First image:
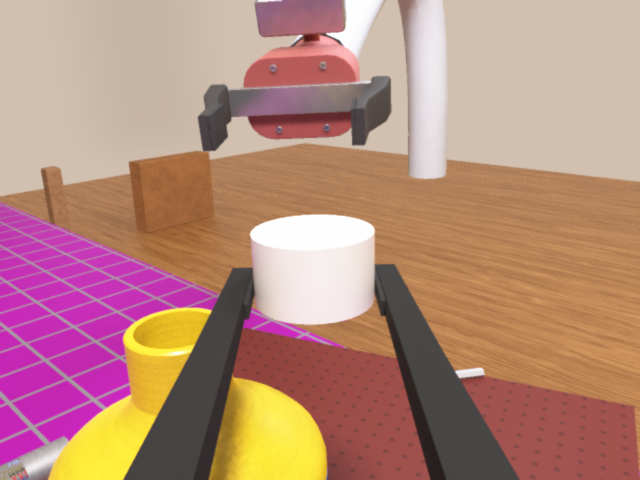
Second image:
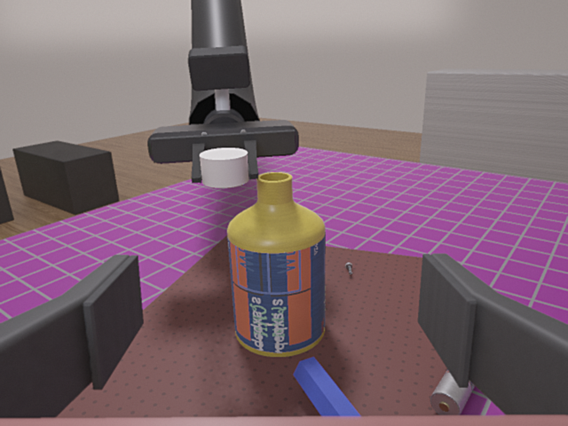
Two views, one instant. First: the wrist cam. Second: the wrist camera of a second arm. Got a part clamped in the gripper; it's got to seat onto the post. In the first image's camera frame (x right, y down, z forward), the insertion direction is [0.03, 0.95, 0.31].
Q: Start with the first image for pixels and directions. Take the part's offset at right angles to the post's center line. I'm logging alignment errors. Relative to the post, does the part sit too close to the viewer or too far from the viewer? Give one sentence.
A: It sits too far from the viewer.

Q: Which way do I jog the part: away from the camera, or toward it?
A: toward
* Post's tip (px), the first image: [176, 328]
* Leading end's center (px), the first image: [314, 299]
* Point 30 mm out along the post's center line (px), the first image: [163, 211]
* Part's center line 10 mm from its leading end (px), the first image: [313, 263]
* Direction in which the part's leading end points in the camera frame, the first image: [0.03, 0.96, 0.29]
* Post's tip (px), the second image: [274, 176]
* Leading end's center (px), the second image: [225, 180]
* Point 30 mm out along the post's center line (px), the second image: [272, 134]
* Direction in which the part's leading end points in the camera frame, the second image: [0.02, 0.93, 0.37]
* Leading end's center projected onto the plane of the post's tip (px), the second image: [225, 184]
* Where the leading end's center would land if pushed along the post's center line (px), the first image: [315, 307]

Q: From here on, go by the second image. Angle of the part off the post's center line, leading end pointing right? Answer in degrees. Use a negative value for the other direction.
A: 0

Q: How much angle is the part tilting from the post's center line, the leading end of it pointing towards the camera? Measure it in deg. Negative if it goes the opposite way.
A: -1
